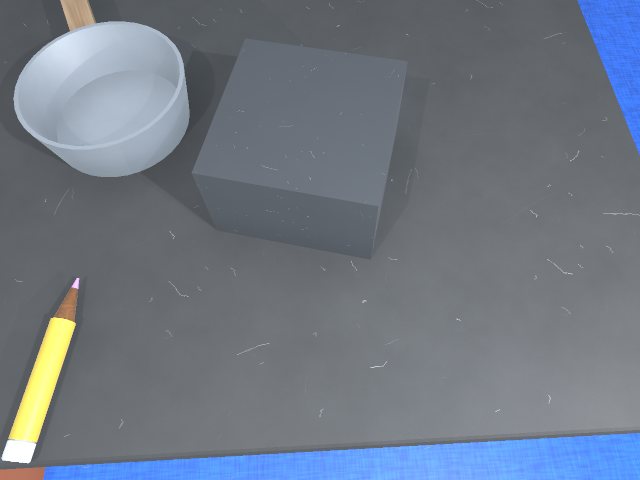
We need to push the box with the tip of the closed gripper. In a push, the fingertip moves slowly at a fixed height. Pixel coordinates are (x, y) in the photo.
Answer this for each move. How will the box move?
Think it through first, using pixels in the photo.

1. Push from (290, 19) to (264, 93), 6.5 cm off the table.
Center of mass: (308, 149)
Looking along the push, its line passes 3.9 cm right of the center of mass.
Pushing on the right turns it counterclockwise.
Answer: It slides, and turns counterclockwise by about 20° (seen from above).
